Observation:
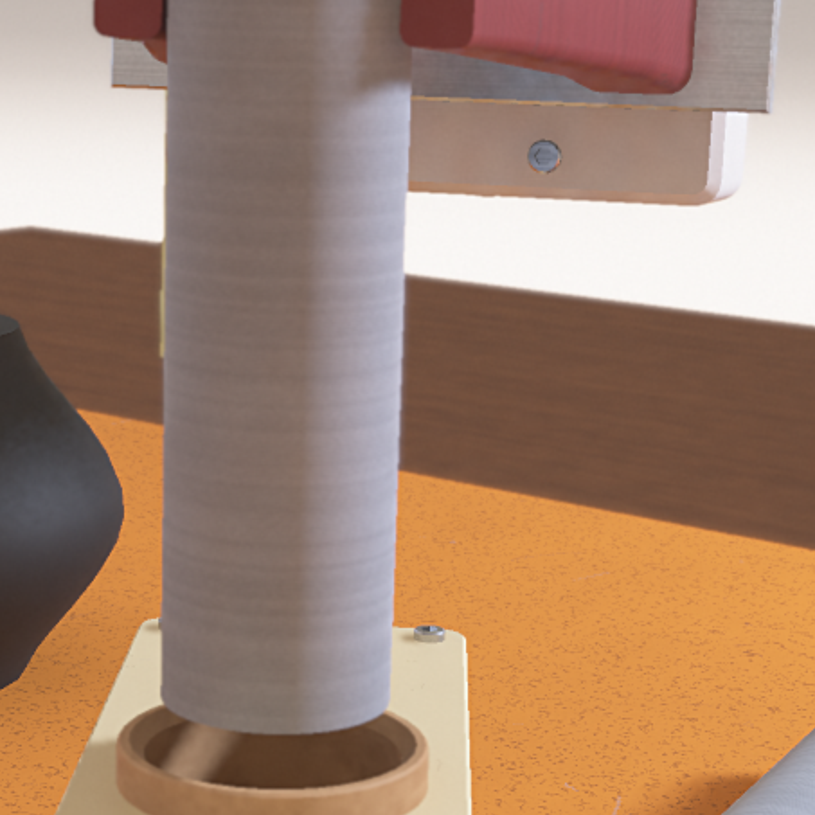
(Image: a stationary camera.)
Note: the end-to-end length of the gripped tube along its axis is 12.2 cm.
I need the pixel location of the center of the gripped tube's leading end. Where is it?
[275, 695]

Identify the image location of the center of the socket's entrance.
[272, 738]

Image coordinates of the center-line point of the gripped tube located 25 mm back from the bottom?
[279, 498]

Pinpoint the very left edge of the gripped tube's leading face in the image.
[160, 693]

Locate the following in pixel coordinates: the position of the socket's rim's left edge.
[144, 735]

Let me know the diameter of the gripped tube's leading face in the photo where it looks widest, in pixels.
228

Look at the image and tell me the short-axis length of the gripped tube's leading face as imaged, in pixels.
73

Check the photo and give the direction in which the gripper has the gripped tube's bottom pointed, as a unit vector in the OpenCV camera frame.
[-0.02, 0.97, 0.22]

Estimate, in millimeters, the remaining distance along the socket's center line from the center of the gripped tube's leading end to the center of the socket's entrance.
5.3 mm

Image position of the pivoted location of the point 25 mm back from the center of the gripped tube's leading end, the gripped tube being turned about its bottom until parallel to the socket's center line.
[279, 498]

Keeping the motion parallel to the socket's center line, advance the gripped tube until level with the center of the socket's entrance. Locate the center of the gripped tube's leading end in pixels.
[274, 737]
